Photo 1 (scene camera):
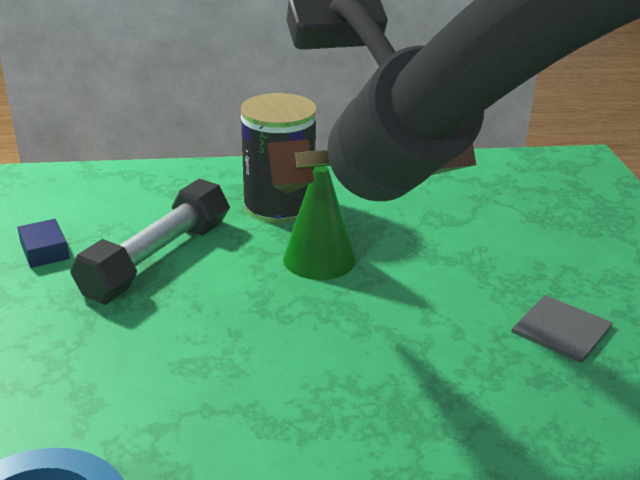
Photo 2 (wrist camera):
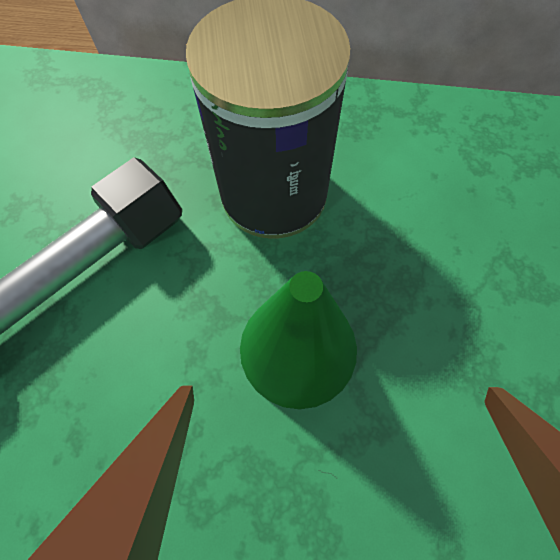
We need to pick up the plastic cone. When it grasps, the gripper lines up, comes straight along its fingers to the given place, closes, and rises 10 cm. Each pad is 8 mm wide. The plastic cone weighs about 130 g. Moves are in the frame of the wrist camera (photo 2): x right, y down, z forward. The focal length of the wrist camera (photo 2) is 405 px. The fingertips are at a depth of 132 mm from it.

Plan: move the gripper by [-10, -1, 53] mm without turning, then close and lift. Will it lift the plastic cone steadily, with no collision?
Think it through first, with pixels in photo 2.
Open fingertips: [197, 359] and [406, 360]
Their height above the table: 52 mm
Way in: clear.
The fingers overlap it by 3 mm from their tips.
They only catch its edge, so the first finger pushes it aside.
Answer: No

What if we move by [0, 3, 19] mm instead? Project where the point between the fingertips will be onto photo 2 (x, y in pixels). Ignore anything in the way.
[331, 388]

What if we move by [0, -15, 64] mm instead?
[320, 325]

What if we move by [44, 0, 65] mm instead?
[410, 355]

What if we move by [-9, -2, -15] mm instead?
[314, 402]

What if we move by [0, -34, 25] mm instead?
[329, 287]

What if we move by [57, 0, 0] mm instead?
[515, 393]

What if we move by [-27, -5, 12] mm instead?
[258, 369]

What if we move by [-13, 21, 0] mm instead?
[298, 458]
